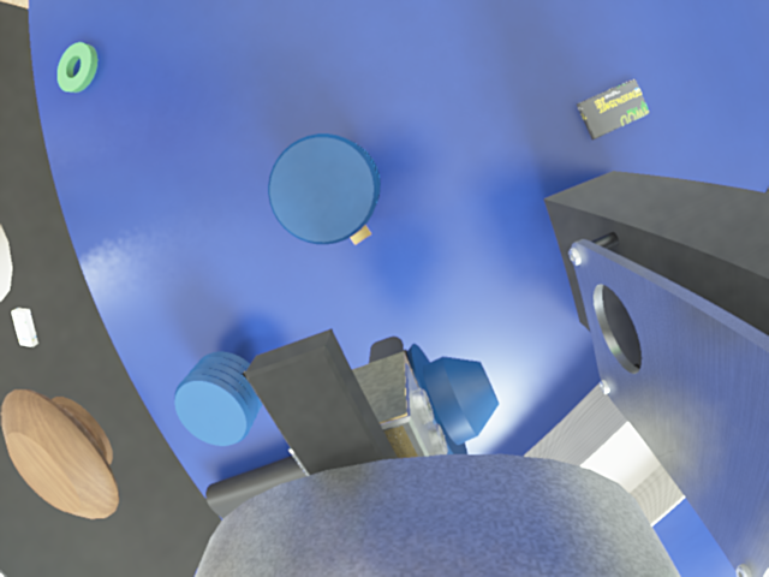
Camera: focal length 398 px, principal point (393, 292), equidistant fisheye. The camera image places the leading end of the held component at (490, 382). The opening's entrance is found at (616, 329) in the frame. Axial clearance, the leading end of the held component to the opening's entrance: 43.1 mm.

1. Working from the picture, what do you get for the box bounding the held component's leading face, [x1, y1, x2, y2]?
[480, 361, 499, 404]
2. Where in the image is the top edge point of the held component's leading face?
(480, 361)
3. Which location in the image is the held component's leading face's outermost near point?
(489, 382)
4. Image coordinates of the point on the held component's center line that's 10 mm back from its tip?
(459, 396)
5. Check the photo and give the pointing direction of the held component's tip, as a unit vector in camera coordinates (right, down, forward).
[0.89, -0.44, -0.15]
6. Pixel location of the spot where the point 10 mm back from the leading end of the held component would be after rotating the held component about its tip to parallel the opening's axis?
(459, 395)
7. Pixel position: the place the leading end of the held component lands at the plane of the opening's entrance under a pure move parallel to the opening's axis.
(616, 326)
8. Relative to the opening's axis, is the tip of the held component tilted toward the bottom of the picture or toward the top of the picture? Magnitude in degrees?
2.9° up
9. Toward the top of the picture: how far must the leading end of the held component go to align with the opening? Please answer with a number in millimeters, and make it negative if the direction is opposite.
-1
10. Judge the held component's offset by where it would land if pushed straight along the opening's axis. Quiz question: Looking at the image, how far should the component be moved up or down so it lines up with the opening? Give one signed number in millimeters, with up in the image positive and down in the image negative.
-1 mm
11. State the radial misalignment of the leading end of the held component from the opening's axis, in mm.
1
